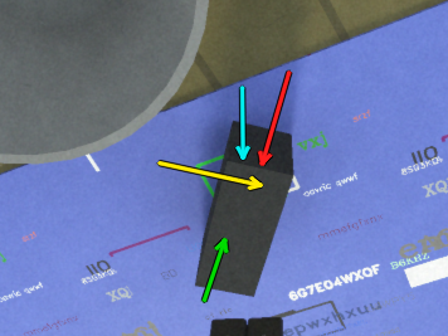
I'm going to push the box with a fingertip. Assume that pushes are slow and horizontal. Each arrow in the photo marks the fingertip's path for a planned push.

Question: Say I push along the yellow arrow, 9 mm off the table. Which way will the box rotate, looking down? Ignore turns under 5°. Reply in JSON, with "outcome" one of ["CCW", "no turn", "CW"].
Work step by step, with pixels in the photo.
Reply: The push goes from (159, 163) to (260, 185).
In the photo, it goes mostly right.
The center of mass is at (243, 209). Projected to the push's height, it's at (244, 198).
The push's line passes above the center of mass.
Pushing right, above the center of mass, turns it clockwise.
Answer: {"outcome": "CW"}
